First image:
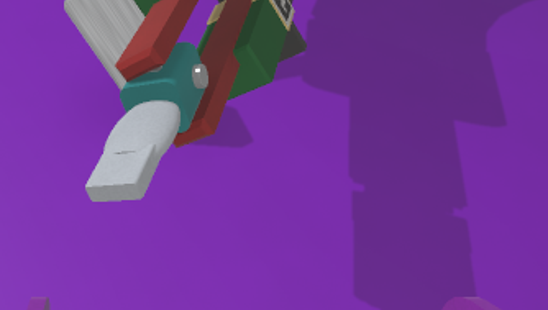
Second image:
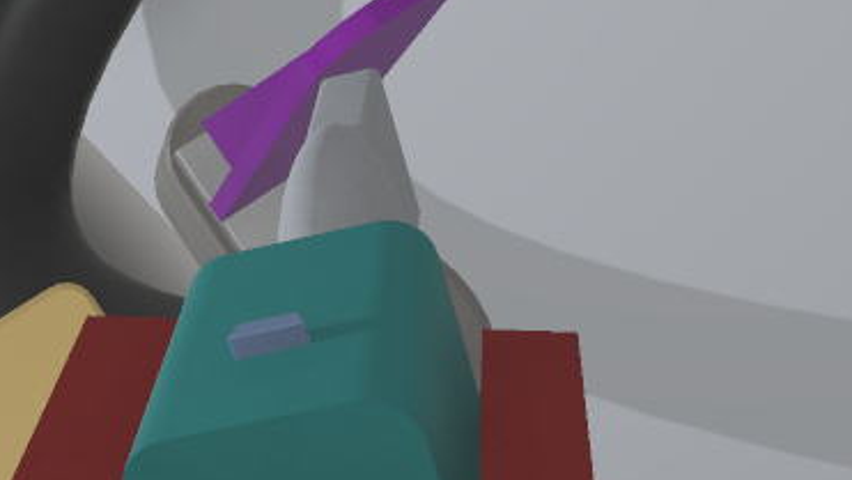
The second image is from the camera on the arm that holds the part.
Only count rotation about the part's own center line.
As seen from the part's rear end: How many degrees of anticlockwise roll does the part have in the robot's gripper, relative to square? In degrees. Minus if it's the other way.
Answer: 16
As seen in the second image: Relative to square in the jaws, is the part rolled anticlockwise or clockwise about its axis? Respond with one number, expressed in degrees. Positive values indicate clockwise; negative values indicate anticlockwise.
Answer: -16
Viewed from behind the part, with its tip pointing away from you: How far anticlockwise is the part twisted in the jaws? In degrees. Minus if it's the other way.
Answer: 16
